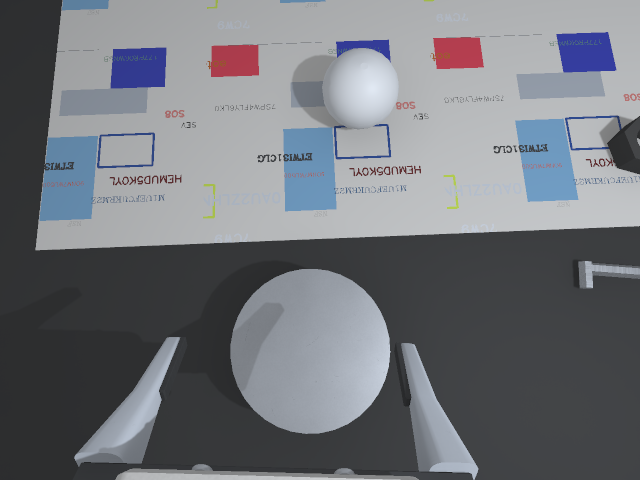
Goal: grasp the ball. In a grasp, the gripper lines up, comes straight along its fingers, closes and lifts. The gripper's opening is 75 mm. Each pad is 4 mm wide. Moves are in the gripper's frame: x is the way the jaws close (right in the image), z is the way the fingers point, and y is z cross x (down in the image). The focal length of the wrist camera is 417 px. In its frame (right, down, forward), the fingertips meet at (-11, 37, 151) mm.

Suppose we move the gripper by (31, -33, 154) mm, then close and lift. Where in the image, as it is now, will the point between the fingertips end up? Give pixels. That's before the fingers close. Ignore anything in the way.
(357, 125)

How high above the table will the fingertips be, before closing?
23 mm

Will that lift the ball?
No.
